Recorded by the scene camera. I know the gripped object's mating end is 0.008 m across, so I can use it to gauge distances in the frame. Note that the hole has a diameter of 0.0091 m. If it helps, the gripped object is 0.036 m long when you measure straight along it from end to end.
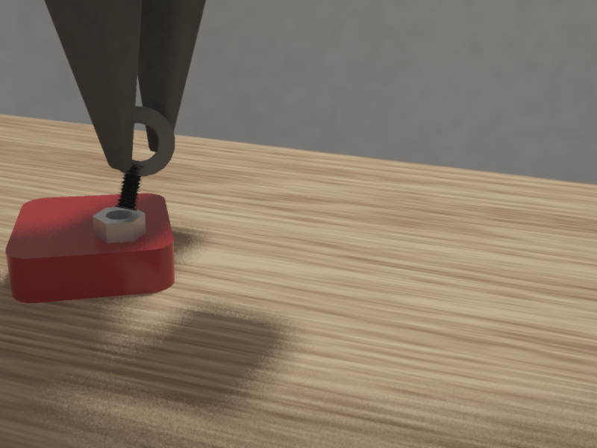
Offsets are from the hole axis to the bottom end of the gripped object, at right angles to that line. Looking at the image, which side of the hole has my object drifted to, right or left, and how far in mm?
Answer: Right, 2.5 mm

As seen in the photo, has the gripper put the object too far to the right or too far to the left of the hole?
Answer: It has put it too far to the right.

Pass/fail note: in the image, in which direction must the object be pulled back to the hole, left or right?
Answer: Left

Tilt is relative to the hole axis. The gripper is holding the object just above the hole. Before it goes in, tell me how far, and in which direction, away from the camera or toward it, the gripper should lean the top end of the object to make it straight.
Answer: 18.8 degrees, toward the camera

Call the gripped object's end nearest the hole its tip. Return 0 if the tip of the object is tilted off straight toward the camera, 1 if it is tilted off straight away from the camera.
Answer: 0

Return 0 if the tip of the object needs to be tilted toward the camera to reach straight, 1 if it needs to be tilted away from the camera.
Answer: 1

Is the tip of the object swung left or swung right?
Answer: It's swung left.
